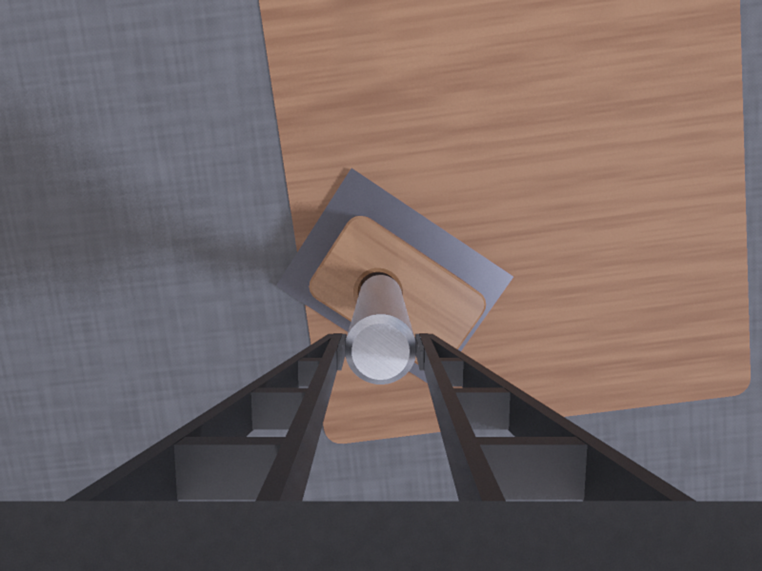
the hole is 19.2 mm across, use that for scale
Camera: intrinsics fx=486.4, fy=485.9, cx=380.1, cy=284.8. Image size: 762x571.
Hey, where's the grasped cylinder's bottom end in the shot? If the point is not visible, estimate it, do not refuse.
(380, 295)

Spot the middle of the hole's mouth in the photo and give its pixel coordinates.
(378, 292)

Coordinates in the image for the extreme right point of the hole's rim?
(398, 292)

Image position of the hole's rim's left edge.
(357, 292)

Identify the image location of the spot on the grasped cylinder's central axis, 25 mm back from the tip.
(380, 305)

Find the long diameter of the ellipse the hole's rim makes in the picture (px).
41

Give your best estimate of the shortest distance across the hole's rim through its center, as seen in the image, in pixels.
40

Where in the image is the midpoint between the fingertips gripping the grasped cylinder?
(380, 342)

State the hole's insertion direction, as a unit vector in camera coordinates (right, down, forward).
[0.00, -0.13, 0.99]

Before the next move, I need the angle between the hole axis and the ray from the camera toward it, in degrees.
9

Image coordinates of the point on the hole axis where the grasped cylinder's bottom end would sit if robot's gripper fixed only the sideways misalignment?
(377, 295)

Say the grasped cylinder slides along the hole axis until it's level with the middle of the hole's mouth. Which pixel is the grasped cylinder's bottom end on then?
(380, 292)

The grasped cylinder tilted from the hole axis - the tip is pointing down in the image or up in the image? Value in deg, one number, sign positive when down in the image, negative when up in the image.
0

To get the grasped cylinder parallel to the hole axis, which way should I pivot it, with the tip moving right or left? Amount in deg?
0°

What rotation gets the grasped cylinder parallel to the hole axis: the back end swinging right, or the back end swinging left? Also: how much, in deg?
0°
